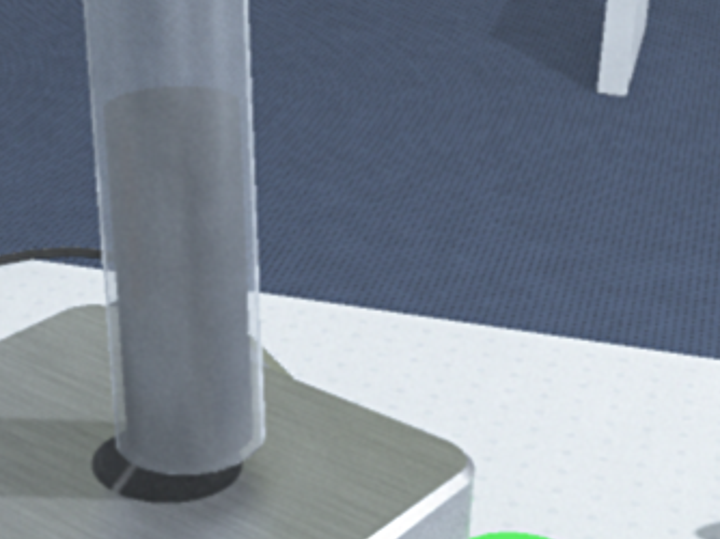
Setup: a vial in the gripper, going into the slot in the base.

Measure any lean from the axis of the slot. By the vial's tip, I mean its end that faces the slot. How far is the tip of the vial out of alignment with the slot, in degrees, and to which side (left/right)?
3 degrees, right
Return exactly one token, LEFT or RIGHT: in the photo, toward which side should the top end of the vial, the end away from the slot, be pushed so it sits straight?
RIGHT
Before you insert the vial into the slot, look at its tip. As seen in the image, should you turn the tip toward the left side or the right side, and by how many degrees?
The left side, 3 degrees
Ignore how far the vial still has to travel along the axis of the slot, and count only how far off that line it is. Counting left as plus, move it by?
5 mm
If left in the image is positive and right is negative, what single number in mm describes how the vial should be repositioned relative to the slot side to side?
+5 mm
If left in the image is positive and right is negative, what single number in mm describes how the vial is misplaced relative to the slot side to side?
-5 mm
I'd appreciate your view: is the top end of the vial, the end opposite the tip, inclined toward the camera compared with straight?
No
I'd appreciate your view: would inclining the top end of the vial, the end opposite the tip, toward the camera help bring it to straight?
Yes
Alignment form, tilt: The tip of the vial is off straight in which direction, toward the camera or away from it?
The tip is off straight by 3° toward the camera.
